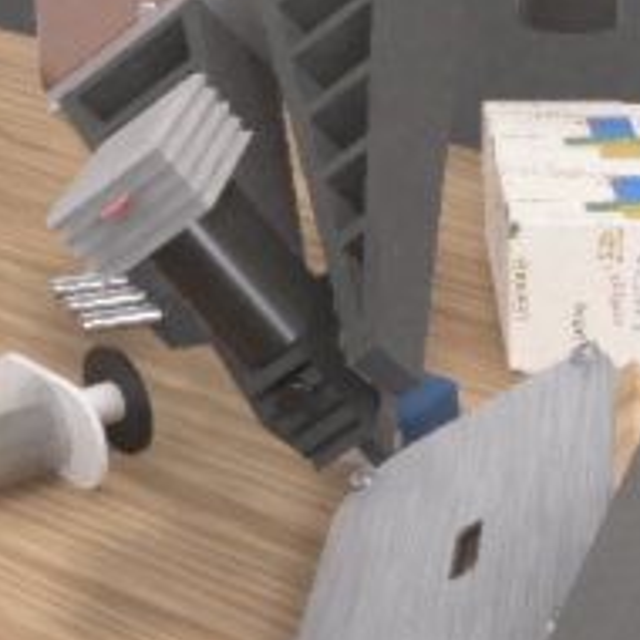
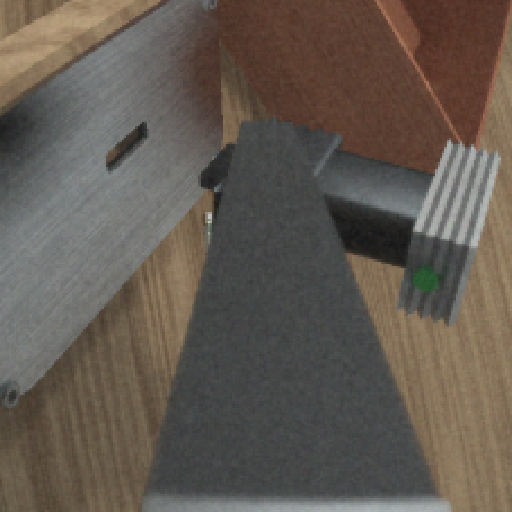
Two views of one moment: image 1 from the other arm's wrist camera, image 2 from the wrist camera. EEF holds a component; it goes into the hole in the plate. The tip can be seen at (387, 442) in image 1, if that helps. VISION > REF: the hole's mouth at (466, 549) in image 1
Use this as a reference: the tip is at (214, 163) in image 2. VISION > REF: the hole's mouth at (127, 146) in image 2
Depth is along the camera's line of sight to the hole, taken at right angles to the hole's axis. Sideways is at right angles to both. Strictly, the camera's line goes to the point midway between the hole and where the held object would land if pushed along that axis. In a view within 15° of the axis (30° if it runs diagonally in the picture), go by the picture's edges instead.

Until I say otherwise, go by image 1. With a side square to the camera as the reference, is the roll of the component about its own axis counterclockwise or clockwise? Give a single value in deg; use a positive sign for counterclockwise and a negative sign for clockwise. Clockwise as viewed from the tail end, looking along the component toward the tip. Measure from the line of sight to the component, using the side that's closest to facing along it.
-21
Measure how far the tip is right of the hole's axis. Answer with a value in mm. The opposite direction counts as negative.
0.2
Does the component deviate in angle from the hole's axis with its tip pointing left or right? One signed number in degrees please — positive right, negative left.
4
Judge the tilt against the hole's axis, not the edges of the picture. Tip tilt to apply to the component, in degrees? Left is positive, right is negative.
+4°
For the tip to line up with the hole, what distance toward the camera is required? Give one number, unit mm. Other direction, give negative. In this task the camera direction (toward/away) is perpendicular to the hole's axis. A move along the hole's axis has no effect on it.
-0.4
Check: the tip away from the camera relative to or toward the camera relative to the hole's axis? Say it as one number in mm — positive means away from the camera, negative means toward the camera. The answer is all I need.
-0.4
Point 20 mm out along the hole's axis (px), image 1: (392, 451)
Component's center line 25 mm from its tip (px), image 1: (278, 317)
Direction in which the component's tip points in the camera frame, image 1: [0.56, 0.69, 0.45]
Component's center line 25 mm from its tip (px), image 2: (326, 194)
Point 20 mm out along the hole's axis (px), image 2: (206, 164)
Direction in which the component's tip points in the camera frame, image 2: [-0.92, -0.25, 0.32]
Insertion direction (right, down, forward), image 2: [-0.91, -0.20, 0.37]
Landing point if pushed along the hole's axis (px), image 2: (127, 144)
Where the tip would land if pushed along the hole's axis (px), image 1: (467, 549)
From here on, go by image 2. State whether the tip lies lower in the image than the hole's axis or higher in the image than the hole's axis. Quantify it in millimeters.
Higher, 0.4 mm
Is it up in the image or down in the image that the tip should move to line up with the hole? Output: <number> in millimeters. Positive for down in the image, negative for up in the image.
0.4
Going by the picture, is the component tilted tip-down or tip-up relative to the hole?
tip-up
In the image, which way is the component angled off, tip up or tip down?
Tip up
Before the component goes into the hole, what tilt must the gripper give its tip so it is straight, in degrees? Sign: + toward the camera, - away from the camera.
-3°
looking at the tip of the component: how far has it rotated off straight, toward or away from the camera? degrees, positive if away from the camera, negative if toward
-3°
